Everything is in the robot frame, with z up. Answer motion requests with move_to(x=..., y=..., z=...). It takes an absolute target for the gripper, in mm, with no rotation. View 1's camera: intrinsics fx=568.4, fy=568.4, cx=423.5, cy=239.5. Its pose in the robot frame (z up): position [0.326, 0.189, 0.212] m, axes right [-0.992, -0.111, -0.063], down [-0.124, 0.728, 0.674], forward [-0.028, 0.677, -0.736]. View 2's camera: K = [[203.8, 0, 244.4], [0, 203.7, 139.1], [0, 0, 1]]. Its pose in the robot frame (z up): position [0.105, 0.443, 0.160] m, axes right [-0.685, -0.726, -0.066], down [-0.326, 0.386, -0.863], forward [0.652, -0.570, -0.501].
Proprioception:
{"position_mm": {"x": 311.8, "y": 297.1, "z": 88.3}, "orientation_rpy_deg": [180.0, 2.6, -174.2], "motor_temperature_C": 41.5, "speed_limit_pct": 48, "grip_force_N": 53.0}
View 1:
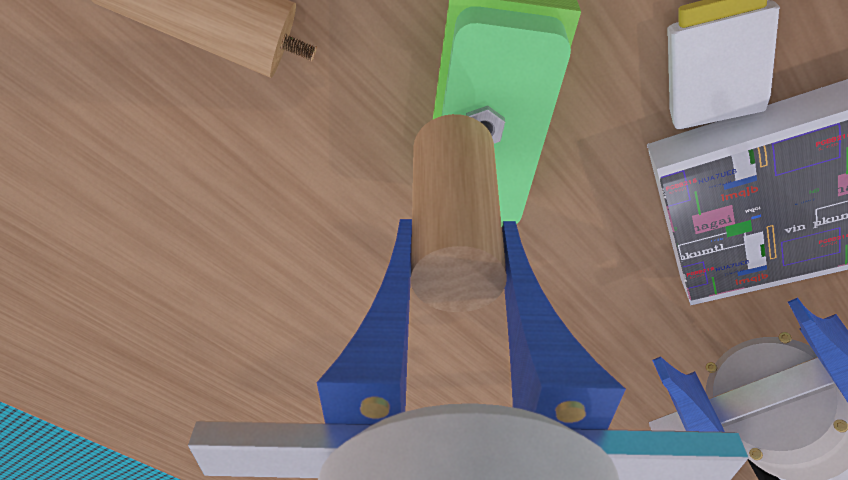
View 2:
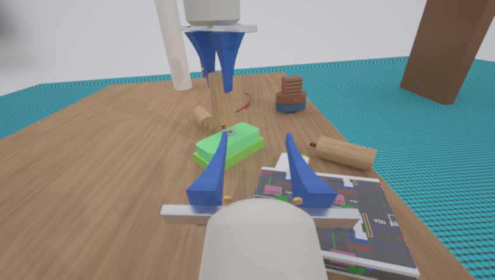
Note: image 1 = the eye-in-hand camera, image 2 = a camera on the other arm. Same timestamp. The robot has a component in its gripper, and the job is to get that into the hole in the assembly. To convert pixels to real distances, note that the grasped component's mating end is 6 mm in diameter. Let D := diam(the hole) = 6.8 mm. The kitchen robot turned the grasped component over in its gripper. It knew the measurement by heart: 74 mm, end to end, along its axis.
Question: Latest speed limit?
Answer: 48%
